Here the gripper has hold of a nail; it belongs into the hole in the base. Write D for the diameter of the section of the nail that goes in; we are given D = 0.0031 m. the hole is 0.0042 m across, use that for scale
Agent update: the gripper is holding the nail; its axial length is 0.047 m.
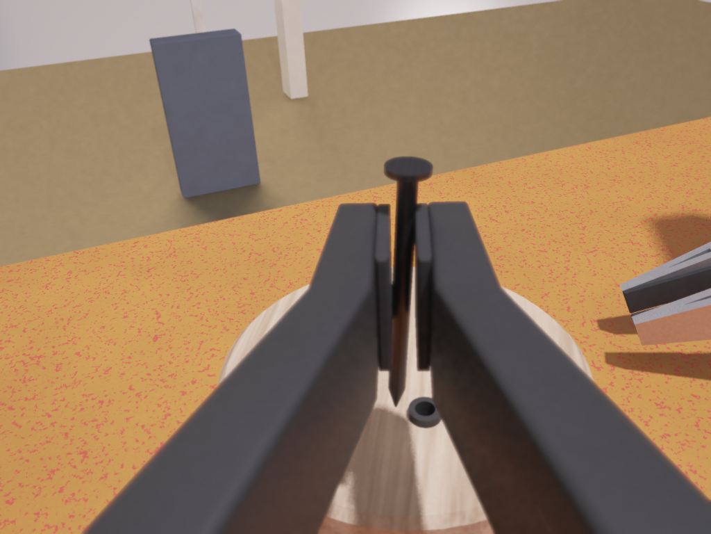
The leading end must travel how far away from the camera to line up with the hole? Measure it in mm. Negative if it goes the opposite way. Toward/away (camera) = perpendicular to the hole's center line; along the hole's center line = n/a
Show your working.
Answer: Leading end at (395, 406), hole at (425, 408)
Gap along the axis ≈ 10.4 mm
Pushed straight in, it lands at (396, 445)
Its miss has a component of 38.2 px towards the camera
Scale that way ≈ 3.82 px/mm
Offset = 38.2 / 3.82 = 10.0 mm
Final answer: +10.0
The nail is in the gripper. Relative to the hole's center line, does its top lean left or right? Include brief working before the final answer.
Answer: Leading end at (395, 406)
30 mm back along its center line: (403, 266)
If it were straight, that would be at (394, 266)
The difference has a component of 8.2 px right
At about 6.44 px/mm, that's 8.2 / 6.44 = 1.3 mm
Its top leans asin(1.3 / 30) = 2° that way, so its leading end points left
Final answer: right
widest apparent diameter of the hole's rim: 21 px
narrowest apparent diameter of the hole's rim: 15 px
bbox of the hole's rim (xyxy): [414, 401, 435, 416]
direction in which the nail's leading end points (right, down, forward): [0.00, 0.84, 0.54]
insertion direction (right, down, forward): [0.04, 0.84, 0.53]
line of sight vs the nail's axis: 45°
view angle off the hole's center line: 45°
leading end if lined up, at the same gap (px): (426, 369)
